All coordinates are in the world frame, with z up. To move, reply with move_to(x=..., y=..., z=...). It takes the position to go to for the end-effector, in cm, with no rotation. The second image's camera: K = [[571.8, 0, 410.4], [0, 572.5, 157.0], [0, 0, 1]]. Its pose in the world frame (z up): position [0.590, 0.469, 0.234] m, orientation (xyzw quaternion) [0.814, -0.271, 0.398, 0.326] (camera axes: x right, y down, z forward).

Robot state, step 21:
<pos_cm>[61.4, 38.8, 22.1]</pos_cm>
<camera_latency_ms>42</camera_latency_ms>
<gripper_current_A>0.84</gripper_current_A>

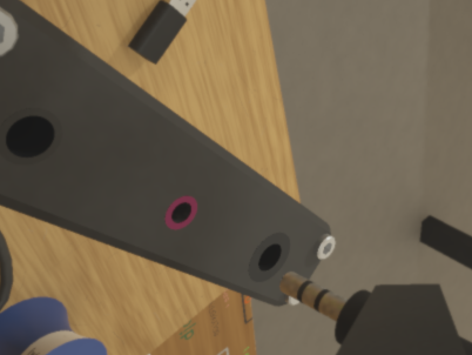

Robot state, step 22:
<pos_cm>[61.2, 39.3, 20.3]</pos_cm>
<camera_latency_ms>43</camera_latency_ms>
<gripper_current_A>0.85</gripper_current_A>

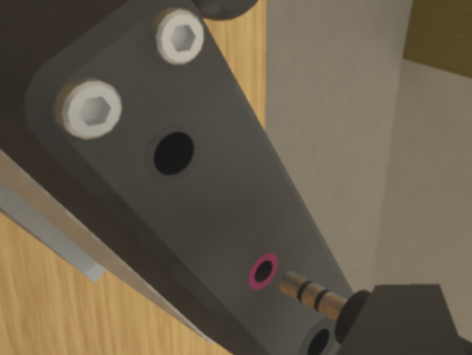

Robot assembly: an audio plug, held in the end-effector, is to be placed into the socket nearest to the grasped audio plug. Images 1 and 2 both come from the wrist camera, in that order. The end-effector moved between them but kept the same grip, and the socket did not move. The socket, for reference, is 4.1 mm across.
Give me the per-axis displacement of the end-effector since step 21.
[-0.2, 0.5, -1.8]

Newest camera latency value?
43 ms

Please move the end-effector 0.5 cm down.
move_to(x=61.2, y=39.3, z=19.8)
